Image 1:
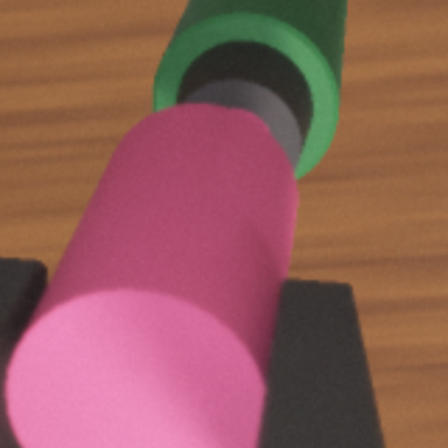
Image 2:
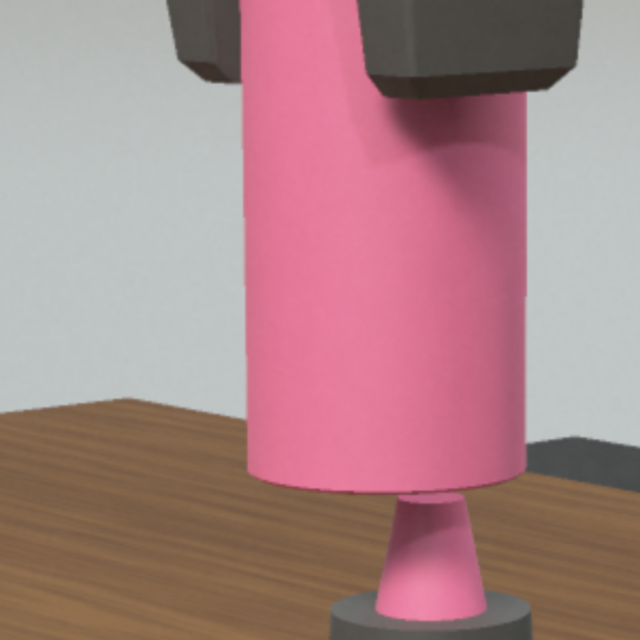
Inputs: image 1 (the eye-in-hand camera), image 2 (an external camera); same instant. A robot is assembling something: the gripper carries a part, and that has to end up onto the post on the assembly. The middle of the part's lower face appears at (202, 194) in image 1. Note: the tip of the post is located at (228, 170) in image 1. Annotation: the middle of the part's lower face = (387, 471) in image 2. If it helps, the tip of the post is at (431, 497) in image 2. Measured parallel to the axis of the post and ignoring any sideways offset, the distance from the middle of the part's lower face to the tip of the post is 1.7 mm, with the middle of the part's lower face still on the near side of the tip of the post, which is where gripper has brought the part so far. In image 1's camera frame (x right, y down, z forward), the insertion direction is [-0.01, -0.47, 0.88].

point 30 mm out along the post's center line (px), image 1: (193, 301)
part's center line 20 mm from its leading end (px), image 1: (176, 278)
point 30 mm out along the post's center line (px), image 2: (430, 71)
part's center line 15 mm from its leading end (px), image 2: (386, 261)
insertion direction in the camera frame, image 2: [-0.02, 0.98, 0.18]
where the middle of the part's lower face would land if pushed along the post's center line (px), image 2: (387, 494)
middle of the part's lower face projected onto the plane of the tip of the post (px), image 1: (204, 188)
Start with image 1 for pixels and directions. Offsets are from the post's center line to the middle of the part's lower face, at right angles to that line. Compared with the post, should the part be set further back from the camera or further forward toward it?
Further forward
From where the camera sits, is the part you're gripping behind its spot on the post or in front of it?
Behind
